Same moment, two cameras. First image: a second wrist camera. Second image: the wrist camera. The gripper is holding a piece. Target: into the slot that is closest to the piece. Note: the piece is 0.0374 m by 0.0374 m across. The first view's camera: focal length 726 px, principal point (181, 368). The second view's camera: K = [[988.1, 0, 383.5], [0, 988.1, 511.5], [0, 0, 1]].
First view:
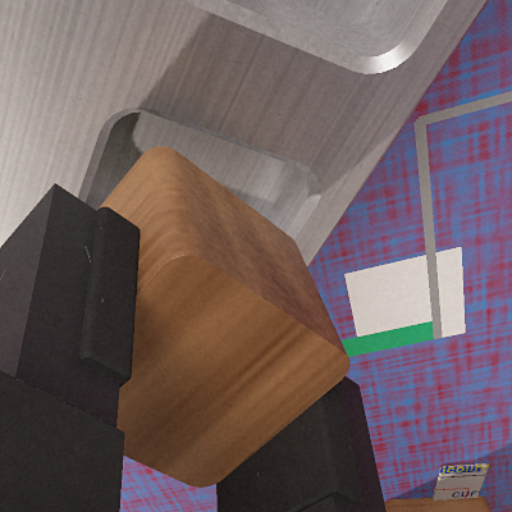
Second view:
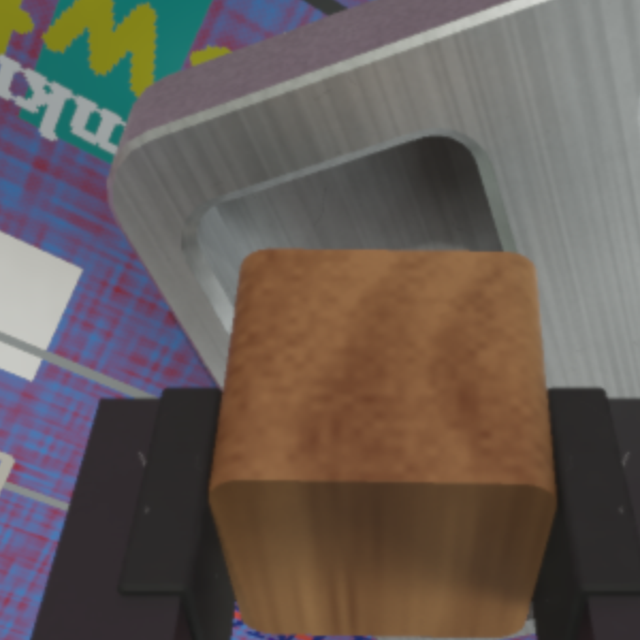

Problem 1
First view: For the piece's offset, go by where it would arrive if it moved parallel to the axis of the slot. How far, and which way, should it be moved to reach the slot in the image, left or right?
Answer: 3 mm right
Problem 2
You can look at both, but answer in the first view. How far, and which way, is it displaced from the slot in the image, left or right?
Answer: 3 mm left
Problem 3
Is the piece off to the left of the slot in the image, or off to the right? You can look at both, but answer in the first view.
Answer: It's off to the left.
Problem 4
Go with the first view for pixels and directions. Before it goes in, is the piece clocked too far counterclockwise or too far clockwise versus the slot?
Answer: clockwise
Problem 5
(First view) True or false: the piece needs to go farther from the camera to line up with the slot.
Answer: True
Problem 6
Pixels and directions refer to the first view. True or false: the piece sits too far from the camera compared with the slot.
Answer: False
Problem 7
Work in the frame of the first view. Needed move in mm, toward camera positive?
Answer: -1 mm
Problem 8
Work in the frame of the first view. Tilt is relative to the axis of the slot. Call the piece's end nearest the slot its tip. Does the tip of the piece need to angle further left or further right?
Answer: Further right
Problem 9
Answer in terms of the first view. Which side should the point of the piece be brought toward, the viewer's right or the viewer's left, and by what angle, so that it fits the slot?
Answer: The viewer's right, 7°
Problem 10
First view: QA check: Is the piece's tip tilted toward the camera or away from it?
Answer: The tip is tilted 7° away from the camera.
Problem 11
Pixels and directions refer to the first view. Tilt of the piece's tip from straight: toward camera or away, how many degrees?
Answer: Away, 7°
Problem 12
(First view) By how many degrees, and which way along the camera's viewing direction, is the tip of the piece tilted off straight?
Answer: 7° away from the camera
